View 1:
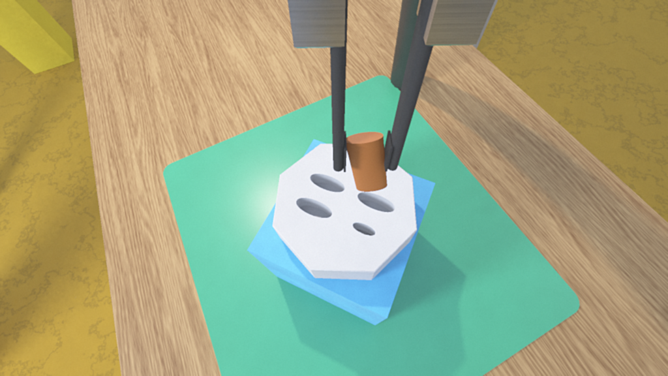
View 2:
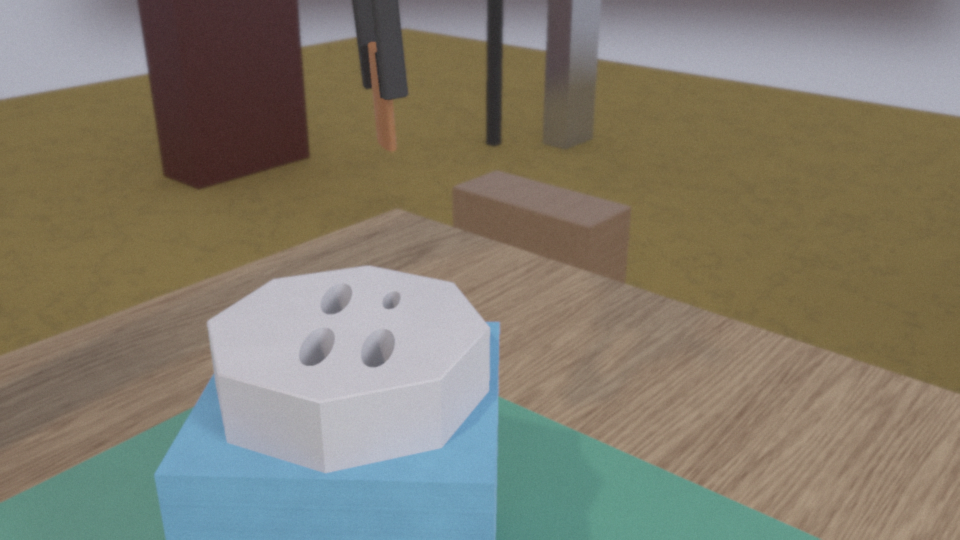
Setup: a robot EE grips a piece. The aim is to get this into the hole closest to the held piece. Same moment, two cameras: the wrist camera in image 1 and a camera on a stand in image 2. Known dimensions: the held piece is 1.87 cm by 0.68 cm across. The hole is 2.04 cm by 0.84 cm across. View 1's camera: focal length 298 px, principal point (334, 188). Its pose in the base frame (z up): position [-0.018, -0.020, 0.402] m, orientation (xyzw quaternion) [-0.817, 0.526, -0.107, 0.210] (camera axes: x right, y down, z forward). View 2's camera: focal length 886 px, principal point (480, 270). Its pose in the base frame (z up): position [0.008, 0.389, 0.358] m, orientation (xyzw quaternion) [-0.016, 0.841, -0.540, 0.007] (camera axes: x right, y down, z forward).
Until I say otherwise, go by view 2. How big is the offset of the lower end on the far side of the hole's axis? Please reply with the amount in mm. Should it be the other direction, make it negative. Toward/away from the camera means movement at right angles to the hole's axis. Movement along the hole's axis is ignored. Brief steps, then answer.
View 2: lower end at (386, 142), hole at (391, 299)
View 1: lower end at (371, 186), hole at (364, 228)
Let g be the gap along the axis, d the offset away from view 2's camera, and s the offset to the right in view 2
s ≈ 0.7 mm
In view 2 it looks 71.1 mm out along the axis: 0.9 g + 0.44 d = 71.1
In view 1 it looks 1.1 mm across the axis (right is positive): 0.99 d - 0.12 s = 1.1
Solving: g = 78.4 mm, d = 1.2 mm
=> 1.2

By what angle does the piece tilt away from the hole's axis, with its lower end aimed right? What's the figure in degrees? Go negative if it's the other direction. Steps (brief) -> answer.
Lower end at (386, 142)
20 mm back along its center line: (383, 101)
If it were straight, that would be at (385, 99)
The difference has a component of 2.0 px left
At about 2.27 px/mm, that's 2.0 / 2.27 = 0.9 mm
Its top leans asin(0.9 / 20) = 3° that way, so its lower end points right
=> 3

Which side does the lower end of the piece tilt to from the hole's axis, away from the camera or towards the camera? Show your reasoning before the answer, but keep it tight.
Lower end at (386, 142)
20 mm back along its center line: (383, 101)
If it were straight, that would be at (385, 99)
The difference has a component of 1.8 px towards the camera
At about 0.54 px/mm, that's 1.8 / 0.54 = 3.3 mm
Its top leans asin(3.3 / 20) = 9° that way, so its lower end points away from the camera
=> away

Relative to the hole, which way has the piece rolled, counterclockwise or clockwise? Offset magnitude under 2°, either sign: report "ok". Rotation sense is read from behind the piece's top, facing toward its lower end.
counterclockwise
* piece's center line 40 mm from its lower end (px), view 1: (364, 143)
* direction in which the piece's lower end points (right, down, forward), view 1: [0.19, 0.53, 0.83]
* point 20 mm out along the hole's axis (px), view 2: (390, 262)
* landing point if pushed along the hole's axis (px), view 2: (392, 298)
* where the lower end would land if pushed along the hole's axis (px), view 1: (365, 230)

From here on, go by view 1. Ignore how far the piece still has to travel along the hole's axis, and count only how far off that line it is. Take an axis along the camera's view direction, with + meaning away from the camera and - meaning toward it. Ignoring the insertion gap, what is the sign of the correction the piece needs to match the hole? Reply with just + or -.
+

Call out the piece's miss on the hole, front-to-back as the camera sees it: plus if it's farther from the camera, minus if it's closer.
-0.8 mm
